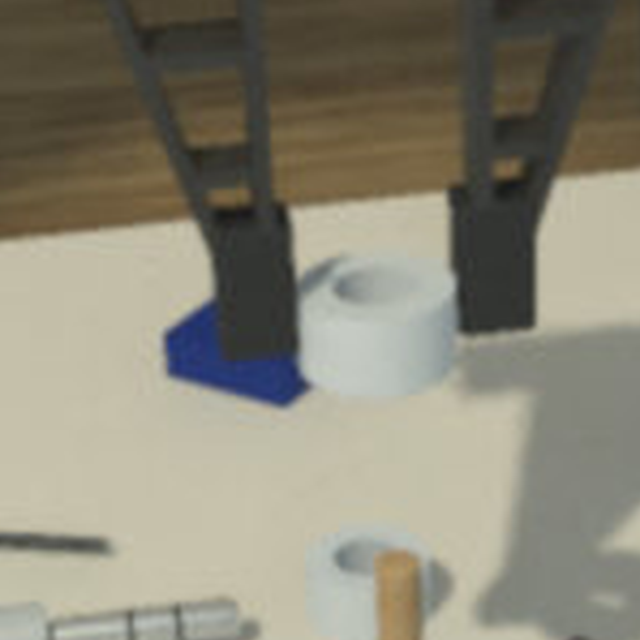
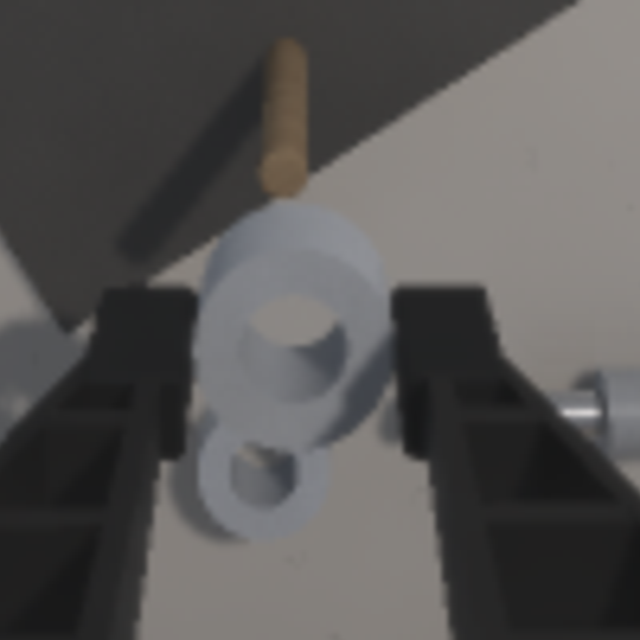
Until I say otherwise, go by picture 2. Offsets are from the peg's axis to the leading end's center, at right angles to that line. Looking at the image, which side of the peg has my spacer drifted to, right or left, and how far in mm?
Right, 1.3 mm

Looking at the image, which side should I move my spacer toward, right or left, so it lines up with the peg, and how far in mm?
Left, 1.3 mm
